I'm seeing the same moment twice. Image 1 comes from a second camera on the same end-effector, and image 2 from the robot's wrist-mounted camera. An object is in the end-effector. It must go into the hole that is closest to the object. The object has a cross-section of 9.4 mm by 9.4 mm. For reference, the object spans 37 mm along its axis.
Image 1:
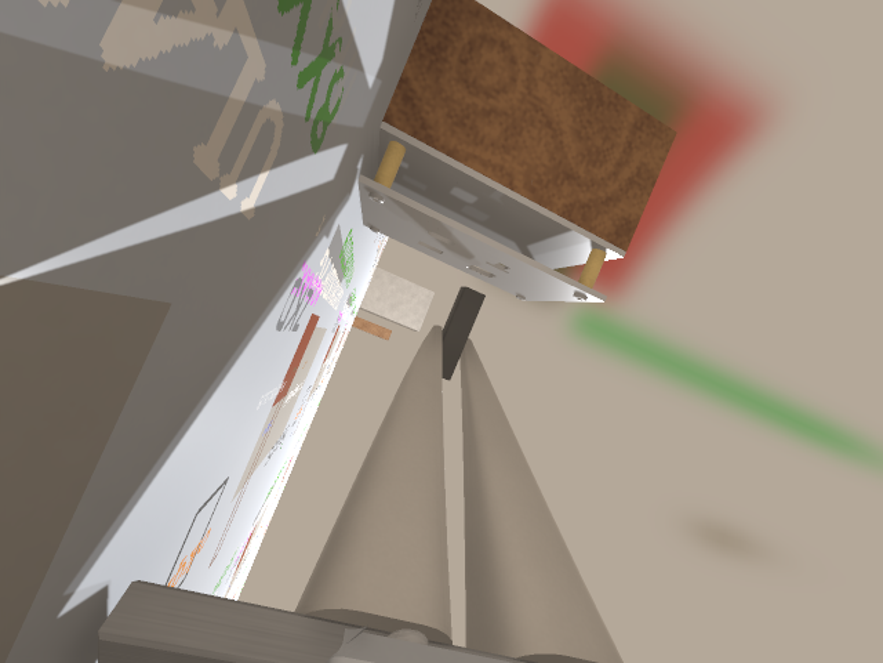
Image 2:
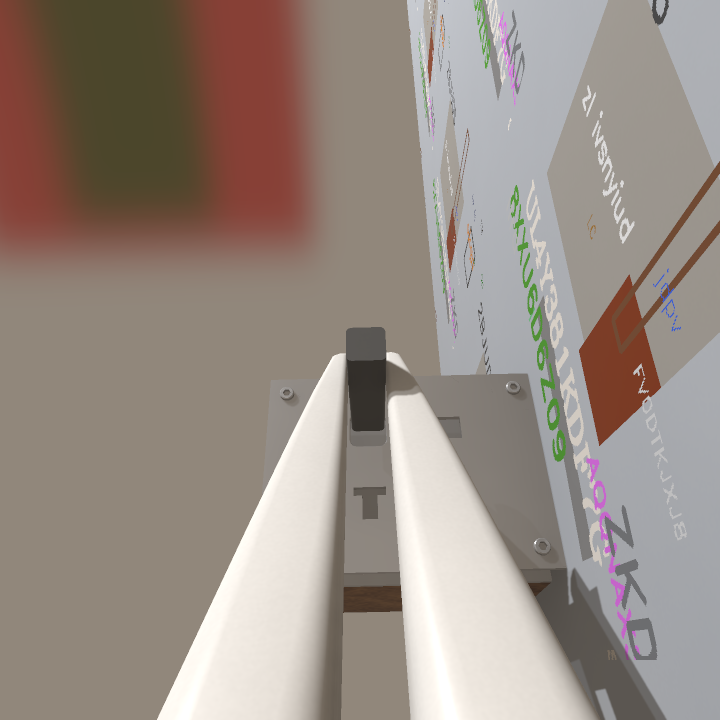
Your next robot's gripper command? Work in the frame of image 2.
It's lined up and straight, so slide it straight in.
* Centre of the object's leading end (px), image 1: (473, 291)
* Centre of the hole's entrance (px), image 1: (481, 271)
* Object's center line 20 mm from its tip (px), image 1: (454, 336)
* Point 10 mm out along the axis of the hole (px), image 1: (471, 294)
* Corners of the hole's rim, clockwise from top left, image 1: (466, 267), (473, 264), (497, 276), (488, 277)
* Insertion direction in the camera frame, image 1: [0.39, -0.92, -0.01]
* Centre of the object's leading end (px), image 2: (367, 416)
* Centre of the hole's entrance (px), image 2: (368, 429)
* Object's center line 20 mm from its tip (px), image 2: (366, 380)
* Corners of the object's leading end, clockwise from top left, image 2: (351, 402), (383, 401), (384, 430), (351, 431)
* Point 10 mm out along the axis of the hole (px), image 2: (367, 413)
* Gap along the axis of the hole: 8.6 mm
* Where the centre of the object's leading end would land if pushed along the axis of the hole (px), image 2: (368, 429)
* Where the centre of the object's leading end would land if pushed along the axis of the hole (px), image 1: (481, 271)

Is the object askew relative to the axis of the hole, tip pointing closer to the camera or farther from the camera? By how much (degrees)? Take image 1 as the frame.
0°
